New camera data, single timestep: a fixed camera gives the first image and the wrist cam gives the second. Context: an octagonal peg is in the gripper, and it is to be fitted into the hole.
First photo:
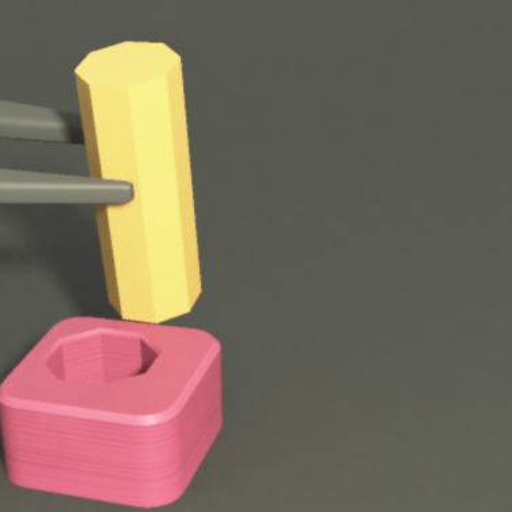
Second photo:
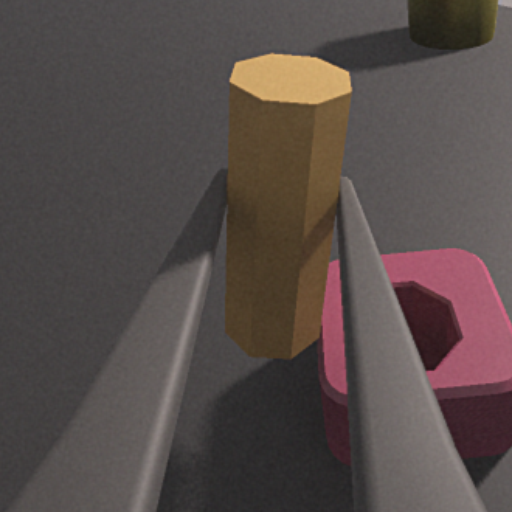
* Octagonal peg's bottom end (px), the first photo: [154, 295]
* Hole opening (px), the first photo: [101, 355]
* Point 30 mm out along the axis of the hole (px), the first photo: [92, 236]
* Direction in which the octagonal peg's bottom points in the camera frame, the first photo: [0.14, 0.75, 0.65]
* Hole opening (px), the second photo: [400, 324]
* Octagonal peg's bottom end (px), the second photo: [273, 319]
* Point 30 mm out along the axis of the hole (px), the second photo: [398, 221]
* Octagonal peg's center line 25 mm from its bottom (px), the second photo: [279, 235]
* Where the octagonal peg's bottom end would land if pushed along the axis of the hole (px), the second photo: [274, 325]
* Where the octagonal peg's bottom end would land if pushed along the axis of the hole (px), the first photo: [155, 303]
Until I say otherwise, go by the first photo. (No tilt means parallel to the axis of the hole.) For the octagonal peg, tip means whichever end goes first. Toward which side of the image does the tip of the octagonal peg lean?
Right
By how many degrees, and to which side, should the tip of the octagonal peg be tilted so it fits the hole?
4° to the left
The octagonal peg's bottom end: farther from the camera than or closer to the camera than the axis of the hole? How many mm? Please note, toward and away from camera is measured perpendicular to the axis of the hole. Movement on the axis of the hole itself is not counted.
26.2 mm farther
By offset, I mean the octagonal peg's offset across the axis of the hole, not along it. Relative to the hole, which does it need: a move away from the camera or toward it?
toward
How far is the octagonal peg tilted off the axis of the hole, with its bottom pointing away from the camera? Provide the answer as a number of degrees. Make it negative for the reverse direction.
9
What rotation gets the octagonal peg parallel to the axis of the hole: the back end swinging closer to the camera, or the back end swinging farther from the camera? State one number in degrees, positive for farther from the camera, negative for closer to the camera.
9
